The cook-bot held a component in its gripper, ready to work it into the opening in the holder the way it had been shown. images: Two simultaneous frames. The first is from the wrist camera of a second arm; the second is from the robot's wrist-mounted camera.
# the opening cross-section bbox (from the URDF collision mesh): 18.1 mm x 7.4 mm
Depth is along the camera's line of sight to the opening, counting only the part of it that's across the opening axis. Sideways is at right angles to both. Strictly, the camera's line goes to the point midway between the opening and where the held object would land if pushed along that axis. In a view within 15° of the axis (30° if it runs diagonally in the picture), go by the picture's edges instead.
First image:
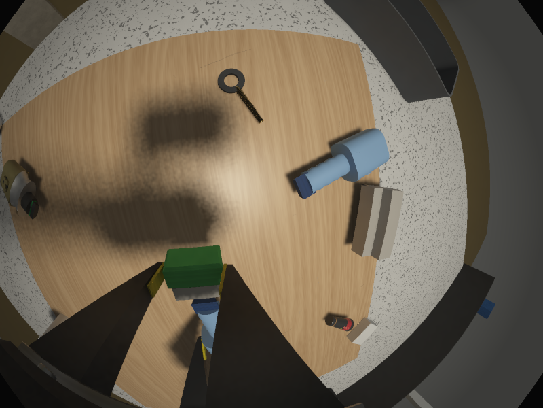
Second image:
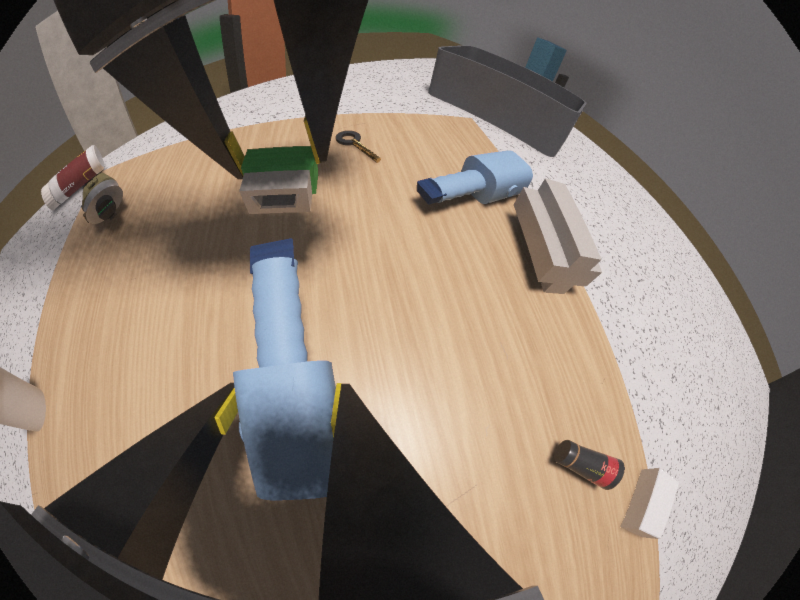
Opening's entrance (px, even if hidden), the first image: (199, 288)
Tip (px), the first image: (203, 299)
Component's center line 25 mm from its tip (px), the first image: (213, 319)
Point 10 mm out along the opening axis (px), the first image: (202, 299)
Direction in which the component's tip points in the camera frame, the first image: [-0.07, -0.90, -0.43]
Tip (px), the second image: (273, 245)
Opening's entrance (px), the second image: (275, 201)
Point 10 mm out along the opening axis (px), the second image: (272, 222)
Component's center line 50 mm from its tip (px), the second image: (284, 376)
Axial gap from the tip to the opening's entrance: 17 mm
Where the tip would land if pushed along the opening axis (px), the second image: (278, 210)
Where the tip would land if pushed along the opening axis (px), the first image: (199, 281)
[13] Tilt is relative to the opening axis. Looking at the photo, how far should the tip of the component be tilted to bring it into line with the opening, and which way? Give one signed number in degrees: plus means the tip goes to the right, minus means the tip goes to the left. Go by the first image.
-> 8°
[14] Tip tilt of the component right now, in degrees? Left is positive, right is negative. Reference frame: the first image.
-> +8°
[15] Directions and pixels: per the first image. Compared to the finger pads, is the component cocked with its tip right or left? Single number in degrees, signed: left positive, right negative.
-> 7
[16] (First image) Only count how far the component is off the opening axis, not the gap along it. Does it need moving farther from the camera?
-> No.
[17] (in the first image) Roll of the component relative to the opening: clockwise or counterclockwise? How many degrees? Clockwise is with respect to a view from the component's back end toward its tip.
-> Counterclockwise, 5°
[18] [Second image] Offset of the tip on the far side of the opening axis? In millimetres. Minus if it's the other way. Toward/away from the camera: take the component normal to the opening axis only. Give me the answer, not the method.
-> 6
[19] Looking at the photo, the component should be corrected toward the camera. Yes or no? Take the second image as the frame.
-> Yes
